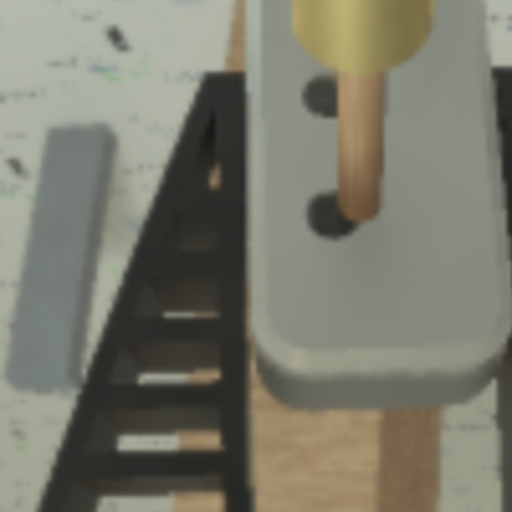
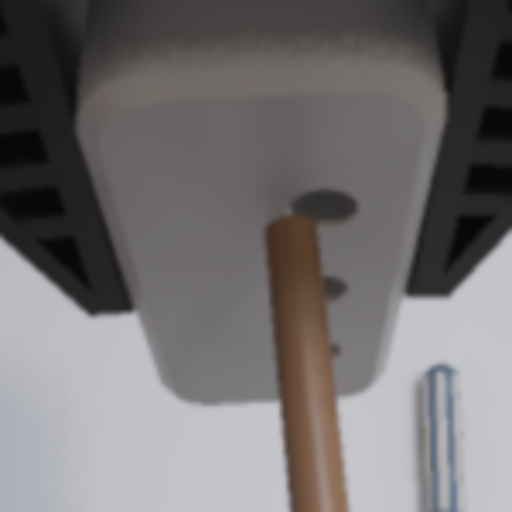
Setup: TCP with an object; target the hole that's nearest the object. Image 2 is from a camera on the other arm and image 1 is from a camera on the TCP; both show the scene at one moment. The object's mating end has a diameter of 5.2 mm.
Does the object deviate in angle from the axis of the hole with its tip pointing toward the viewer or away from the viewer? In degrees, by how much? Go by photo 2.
0°
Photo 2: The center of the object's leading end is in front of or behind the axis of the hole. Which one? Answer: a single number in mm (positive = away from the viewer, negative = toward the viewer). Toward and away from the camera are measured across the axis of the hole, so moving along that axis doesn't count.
0
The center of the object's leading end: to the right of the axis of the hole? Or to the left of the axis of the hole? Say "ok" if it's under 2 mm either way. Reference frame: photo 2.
left
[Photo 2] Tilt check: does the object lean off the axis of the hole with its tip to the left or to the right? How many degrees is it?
2° left
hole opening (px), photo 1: [333, 213]
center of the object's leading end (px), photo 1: [360, 203]
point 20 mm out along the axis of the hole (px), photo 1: [337, 133]
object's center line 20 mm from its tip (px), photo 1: [361, 121]
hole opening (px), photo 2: [322, 209]
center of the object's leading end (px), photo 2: [290, 229]
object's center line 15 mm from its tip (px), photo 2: [304, 368]
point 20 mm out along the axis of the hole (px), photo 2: [336, 396]
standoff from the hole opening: 2 mm
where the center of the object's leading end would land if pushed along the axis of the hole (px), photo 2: [289, 212]
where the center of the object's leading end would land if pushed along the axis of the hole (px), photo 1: [359, 210]
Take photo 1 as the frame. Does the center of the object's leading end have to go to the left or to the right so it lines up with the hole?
left
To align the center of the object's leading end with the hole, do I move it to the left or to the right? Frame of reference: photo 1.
left
